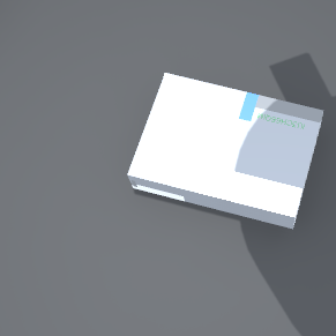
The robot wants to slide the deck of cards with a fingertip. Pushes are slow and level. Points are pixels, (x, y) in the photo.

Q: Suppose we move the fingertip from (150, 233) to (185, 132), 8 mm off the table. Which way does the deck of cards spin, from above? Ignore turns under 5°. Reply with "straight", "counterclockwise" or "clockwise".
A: clockwise
